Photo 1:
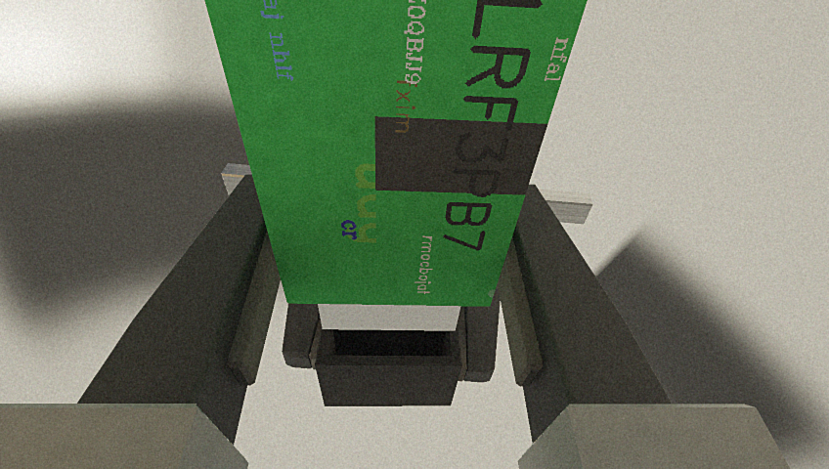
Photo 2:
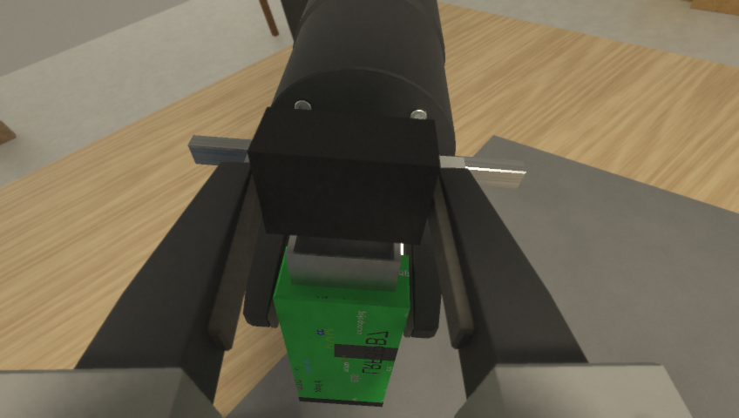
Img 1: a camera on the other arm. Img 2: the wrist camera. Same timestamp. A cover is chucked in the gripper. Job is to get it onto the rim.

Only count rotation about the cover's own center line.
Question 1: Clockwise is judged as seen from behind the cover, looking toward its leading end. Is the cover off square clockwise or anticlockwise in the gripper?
Clockwise
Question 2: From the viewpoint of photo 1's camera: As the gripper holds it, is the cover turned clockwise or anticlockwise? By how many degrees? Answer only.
4.6 deg anticlockwise
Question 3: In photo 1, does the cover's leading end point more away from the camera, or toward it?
Toward
